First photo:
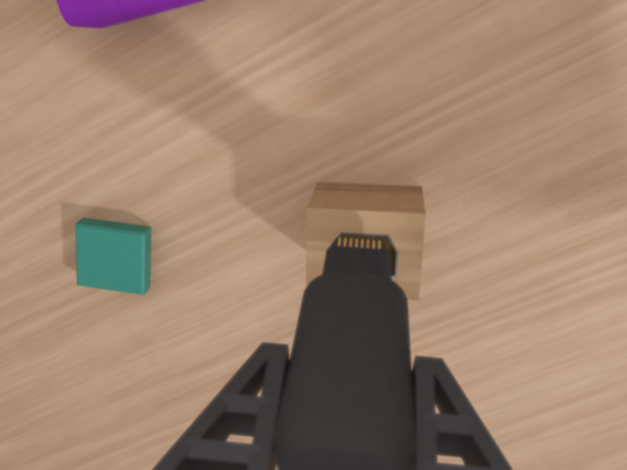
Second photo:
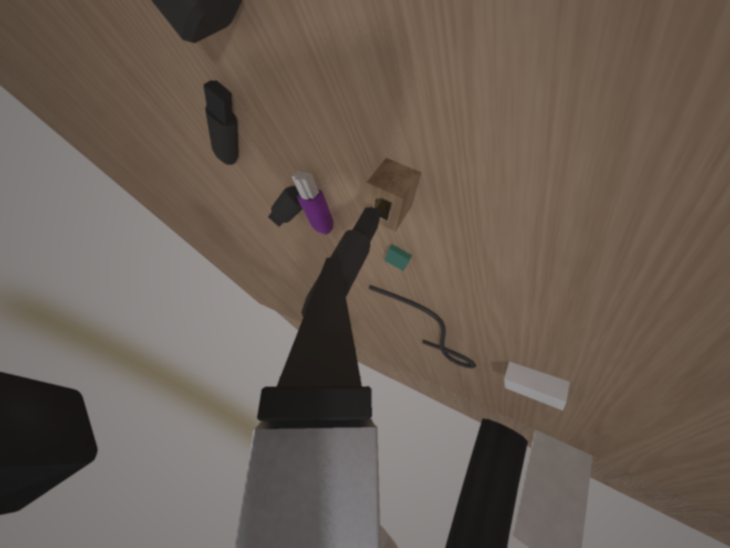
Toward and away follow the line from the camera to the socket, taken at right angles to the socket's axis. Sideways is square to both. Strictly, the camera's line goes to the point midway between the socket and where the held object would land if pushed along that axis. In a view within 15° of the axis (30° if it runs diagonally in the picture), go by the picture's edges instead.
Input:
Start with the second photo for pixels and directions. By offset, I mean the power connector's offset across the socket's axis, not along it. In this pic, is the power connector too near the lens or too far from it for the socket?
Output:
Too far
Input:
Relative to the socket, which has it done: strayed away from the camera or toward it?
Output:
away
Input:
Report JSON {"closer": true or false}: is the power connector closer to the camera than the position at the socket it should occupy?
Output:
{"closer": false}
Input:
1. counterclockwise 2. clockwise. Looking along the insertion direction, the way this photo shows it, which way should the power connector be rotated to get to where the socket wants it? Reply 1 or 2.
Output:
1
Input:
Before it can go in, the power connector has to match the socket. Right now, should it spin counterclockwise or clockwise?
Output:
counterclockwise
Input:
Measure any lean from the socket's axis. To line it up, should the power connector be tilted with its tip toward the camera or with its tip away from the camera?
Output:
Tilt it 3° with its tip toward the camera.
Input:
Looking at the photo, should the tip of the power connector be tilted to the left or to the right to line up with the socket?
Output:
To the right.
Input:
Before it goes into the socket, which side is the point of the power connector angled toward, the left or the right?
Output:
It's angled toward the left.
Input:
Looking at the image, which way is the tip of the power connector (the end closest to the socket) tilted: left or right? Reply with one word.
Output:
left
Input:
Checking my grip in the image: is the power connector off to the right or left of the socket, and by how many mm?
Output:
Left, 1.7 mm
